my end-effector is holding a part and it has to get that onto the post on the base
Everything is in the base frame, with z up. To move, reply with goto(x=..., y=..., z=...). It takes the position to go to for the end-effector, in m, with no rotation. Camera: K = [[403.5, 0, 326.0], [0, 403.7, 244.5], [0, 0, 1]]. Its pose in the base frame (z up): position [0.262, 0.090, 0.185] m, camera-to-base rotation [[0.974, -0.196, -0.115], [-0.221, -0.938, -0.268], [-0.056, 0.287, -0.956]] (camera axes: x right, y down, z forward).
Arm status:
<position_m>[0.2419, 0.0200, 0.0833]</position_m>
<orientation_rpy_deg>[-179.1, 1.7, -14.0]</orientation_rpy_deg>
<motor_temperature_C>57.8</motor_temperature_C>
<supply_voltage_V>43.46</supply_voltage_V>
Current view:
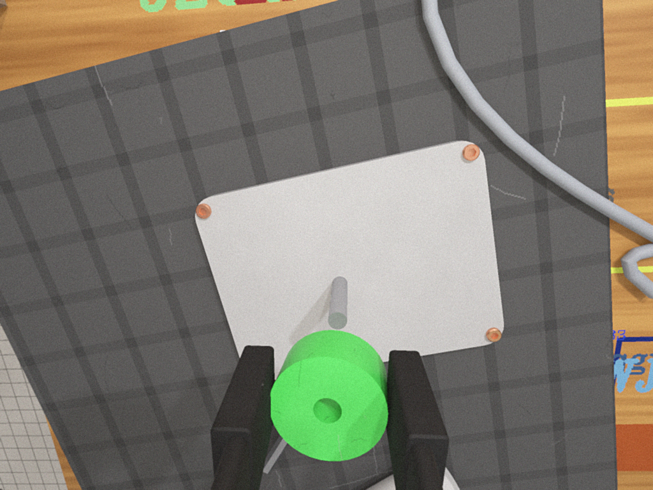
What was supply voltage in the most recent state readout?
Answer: 43.46 V
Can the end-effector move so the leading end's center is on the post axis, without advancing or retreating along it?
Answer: goto(x=0.2426, y=0.0228, z=0.0833)
